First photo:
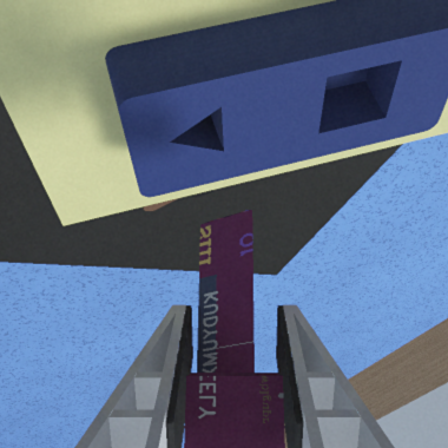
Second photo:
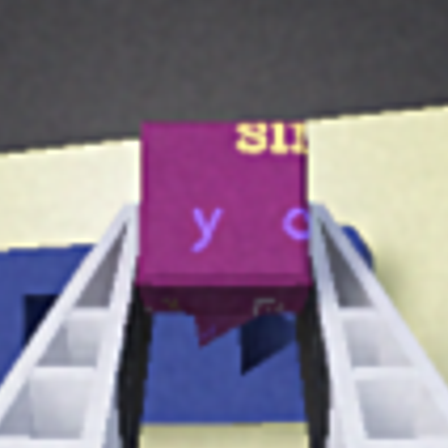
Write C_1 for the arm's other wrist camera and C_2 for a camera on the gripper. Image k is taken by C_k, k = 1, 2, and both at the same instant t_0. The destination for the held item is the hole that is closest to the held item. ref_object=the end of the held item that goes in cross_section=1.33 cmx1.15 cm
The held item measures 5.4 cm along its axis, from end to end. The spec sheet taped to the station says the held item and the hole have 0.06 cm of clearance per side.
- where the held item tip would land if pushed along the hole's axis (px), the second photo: [262, 324]
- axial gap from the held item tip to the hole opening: 25.6 mm
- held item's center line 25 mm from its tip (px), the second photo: [223, 267]
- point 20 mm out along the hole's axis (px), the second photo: [234, 322]
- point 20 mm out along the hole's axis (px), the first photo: [227, 198]

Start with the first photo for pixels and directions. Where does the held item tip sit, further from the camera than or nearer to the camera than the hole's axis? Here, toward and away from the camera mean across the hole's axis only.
further

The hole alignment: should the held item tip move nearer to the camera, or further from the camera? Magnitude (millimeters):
nearer, 1.7 mm
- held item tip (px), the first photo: [234, 221]

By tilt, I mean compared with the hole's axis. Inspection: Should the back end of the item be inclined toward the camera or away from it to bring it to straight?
The back end should be inclined 2° toward the camera.
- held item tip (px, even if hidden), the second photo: [223, 307]
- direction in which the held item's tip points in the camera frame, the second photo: [0.00, 0.35, 0.94]
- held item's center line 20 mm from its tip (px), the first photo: [234, 304]
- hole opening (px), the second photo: [263, 333]
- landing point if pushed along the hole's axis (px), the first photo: [205, 138]
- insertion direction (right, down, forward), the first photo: [-0.28, -0.84, 0.46]
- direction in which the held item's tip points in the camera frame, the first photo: [0.00, -0.92, 0.40]
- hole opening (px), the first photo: [205, 134]

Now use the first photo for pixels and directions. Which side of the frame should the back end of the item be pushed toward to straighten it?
Right
